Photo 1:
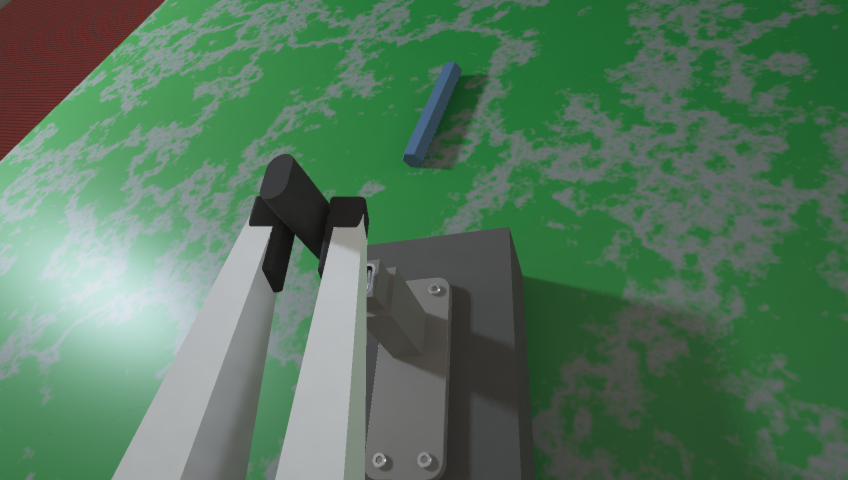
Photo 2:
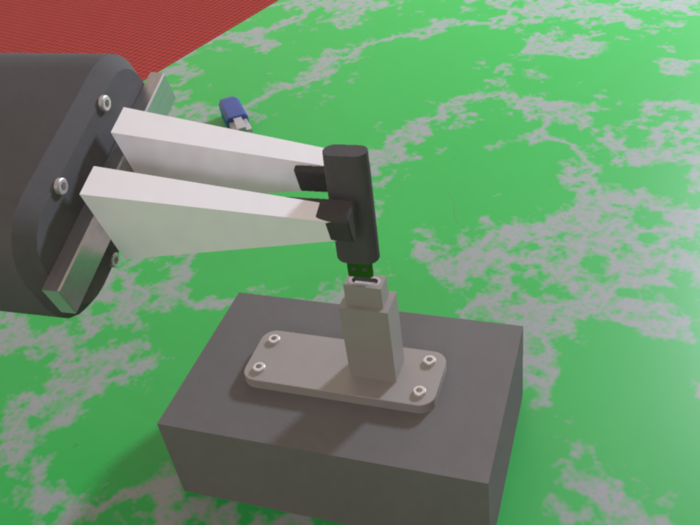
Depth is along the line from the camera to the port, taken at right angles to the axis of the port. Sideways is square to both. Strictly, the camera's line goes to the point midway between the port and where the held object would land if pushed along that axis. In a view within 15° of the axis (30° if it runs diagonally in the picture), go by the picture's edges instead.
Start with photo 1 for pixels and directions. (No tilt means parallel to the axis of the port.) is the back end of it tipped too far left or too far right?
left
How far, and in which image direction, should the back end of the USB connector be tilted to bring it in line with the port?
2° to the right
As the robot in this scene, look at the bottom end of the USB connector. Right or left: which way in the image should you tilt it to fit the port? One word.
left
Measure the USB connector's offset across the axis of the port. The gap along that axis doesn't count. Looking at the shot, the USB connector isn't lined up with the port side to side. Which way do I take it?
Right
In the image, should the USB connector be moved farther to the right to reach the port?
Yes
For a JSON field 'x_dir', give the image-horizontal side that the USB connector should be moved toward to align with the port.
right
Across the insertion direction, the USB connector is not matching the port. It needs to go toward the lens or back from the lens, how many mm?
Back from the lens, 0.8 mm.
